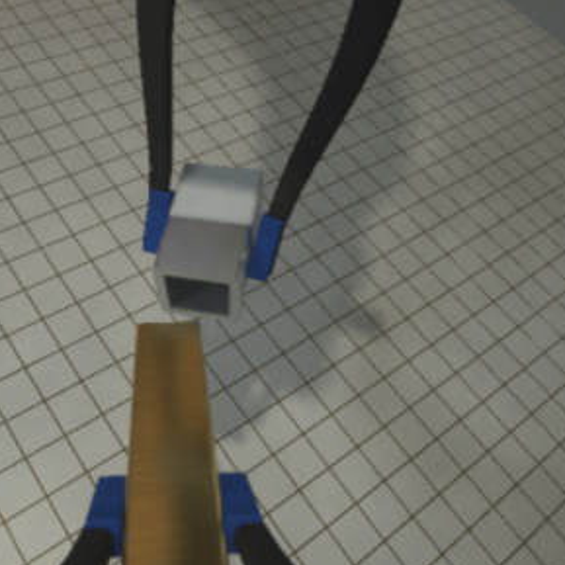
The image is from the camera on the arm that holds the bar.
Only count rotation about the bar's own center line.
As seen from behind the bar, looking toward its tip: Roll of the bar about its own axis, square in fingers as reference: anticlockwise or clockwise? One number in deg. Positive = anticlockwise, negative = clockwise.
0

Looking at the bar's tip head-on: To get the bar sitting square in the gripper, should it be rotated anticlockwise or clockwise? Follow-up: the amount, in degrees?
0 deg
